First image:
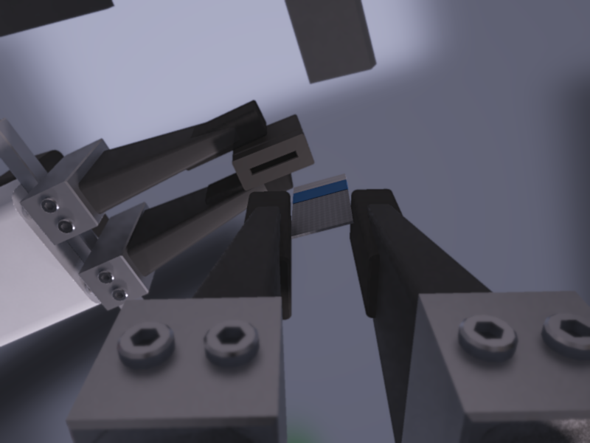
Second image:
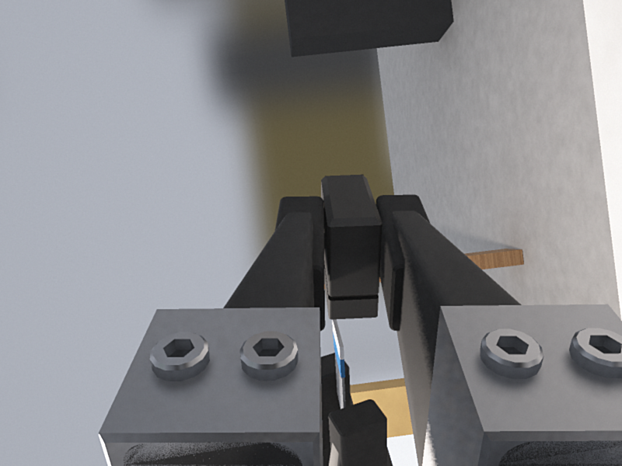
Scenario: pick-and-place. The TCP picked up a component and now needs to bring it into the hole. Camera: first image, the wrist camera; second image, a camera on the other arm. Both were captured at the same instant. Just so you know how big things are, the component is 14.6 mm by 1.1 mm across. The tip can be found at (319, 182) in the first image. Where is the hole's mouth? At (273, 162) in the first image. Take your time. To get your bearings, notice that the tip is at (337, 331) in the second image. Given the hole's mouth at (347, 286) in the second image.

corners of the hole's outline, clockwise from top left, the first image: (249, 169), (295, 151), (297, 156), (252, 174)
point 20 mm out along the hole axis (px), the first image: (277, 188)
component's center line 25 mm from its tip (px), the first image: (321, 226)
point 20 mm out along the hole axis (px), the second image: (347, 350)
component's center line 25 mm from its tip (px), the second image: (341, 403)
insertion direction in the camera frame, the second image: [-0.02, -0.88, -0.48]
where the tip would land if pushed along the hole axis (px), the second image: (337, 260)
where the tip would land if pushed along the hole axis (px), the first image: (309, 153)
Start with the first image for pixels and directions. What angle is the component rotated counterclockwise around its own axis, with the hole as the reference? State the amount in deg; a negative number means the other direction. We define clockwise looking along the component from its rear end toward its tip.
-3
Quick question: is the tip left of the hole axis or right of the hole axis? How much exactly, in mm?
right, 11.7 mm
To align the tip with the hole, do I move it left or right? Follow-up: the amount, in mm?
left, 11.7 mm
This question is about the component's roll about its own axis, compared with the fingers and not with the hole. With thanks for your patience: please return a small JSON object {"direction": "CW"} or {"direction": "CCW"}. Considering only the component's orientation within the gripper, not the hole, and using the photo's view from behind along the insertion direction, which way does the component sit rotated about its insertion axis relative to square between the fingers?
{"direction": "CCW"}
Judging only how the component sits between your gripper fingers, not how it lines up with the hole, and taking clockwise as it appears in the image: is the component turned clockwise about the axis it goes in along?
No
